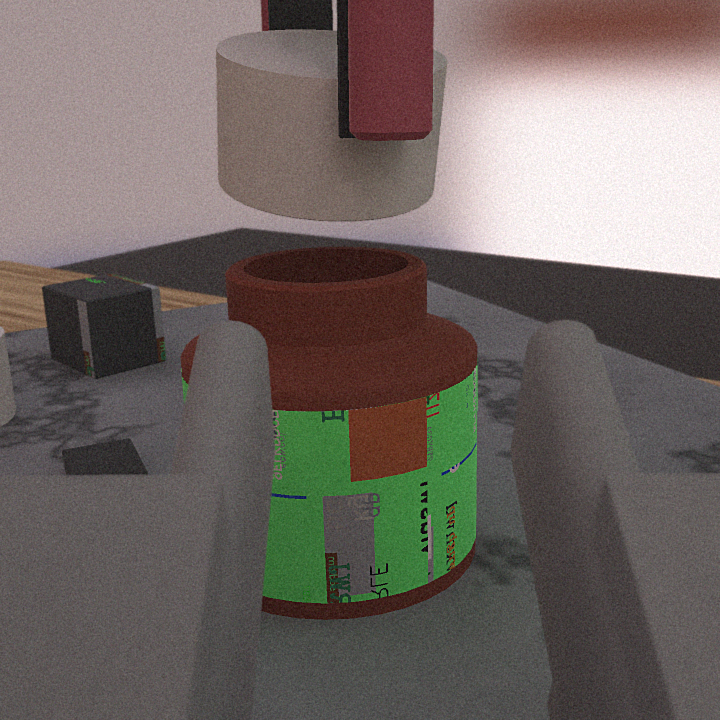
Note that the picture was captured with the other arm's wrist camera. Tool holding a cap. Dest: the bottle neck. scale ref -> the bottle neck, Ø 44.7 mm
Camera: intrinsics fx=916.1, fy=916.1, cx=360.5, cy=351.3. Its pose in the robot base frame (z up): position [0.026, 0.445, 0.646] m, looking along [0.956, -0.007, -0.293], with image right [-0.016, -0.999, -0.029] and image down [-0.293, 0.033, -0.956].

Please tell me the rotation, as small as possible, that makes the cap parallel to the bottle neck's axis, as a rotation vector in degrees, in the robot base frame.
[-5, 12, 0]

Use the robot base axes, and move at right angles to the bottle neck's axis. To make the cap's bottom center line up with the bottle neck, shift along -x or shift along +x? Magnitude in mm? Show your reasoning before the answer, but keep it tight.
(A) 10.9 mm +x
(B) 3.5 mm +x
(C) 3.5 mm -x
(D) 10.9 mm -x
Move right ≈ -0.9 mm, along [0.03, -1.00, 0.00]
Move to the far side ≈ -10.9 mm, along [1.00, 0.03, 0.00]
x: -0.9 × 0.03 + -10.9 × 1.0 = -10.9 mm
Answer: D

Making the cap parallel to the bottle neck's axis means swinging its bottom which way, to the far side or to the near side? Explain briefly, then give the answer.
If it were straight, the cap would be seen about 84° from end-on
It's seen about 71° from end-on
Its rear end leans 84 - 71 = 13° to the near side, so its bottom points to the far side
Answer: near side

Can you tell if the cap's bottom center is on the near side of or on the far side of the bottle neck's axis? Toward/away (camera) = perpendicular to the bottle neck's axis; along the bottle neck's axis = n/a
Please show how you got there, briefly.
Bottom at (326, 182), bottle neck at (326, 264)
Gap along the axis ≈ 16.9 mm
Pushed straight on, it lands at (329, 254)
Its miss has a component of 9.3 px to the far side
Scale that way ≈ 0.86 px/mm
Offset = 9.3 / 0.86 = 10.8 mm
Answer: far side

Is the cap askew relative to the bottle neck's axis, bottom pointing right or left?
left

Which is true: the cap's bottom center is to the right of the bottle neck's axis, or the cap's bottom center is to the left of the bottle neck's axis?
right

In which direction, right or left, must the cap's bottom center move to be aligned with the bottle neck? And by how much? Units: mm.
left, 0.9 mm
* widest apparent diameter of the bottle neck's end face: 192 px
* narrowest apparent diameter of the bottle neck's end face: 39 px
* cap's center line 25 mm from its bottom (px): (331, 70)
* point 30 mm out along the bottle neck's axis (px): (320, 126)
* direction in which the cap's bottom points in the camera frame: [-0.06, 0.87, 0.49]
